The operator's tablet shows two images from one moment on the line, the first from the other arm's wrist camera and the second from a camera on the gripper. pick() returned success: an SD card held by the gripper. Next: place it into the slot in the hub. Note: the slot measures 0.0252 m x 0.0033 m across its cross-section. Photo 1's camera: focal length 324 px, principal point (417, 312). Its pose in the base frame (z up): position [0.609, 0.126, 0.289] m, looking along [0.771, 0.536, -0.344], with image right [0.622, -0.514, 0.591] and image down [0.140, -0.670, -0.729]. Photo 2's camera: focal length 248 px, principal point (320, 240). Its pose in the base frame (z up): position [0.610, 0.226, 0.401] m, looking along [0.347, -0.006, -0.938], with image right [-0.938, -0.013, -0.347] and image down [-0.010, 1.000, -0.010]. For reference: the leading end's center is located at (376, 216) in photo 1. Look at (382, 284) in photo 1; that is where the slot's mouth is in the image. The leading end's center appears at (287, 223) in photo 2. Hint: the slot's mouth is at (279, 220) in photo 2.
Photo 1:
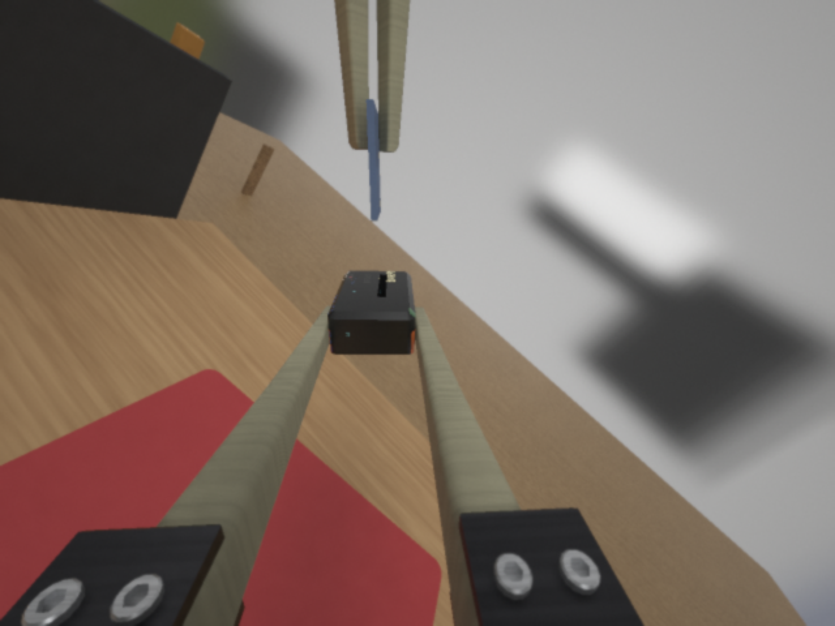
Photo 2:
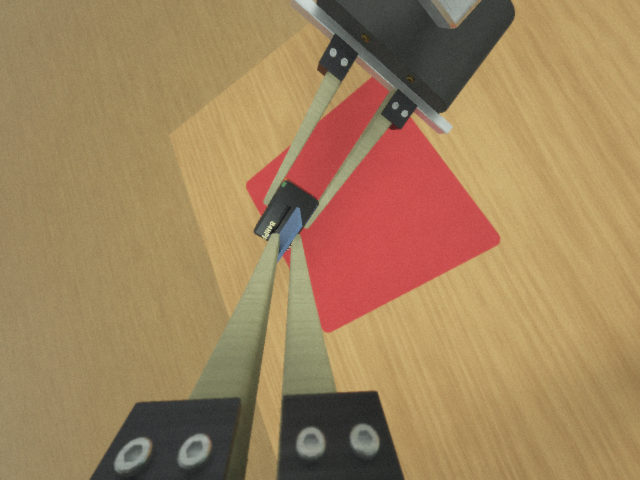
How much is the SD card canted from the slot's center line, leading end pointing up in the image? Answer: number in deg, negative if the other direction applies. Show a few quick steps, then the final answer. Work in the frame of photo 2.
Leading end at (287, 223)
30 mm back along its center line: (287, 243)
If it were straight, that would be at (287, 240)
The difference has a component of 2.7 px down in the image
At about 1.89 px/mm, that's 2.7 / 1.89 = 1.4 mm
Its tail end leans asin(1.4 / 30) = 3° that way, so its leading end points up in the image
So: 3
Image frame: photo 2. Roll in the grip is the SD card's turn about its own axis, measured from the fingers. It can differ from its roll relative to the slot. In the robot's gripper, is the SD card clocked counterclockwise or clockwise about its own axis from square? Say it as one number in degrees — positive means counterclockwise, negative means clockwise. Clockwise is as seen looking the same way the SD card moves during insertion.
-32
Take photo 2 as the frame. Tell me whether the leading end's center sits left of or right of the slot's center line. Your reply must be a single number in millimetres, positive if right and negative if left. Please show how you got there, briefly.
Leading end at (287, 223), slot at (279, 220)
Gap along the axis ≈ 28.3 mm
Pushed straight in, it lands at (287, 212)
Its miss has a component of 8.3 px right
Scale that way ≈ 1.41 px/mm
Offset = 8.3 / 1.41 = 5.9 mm
So: 5.9
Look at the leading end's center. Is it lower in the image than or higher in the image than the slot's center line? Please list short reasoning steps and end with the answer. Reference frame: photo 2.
Leading end at (287, 223), slot at (279, 220)
Gap along the axis ≈ 28.3 mm
Pushed straight in, it lands at (287, 212)
Its miss has a component of 7.7 px up in the image
Scale that way ≈ 1.36 px/mm
Offset = 7.7 / 1.36 = 5.7 mm
So: Higher
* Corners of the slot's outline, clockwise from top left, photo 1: (380, 274), (387, 274), (385, 297), (376, 296)
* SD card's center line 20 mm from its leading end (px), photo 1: (374, 151)
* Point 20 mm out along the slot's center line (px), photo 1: (382, 235)
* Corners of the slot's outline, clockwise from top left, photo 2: (287, 204), (291, 207), (272, 235), (268, 233)
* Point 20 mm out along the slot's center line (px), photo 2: (278, 228)
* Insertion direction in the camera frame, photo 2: [-0.12, -0.34, 0.93]
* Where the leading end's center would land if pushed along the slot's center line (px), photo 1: (377, 292)
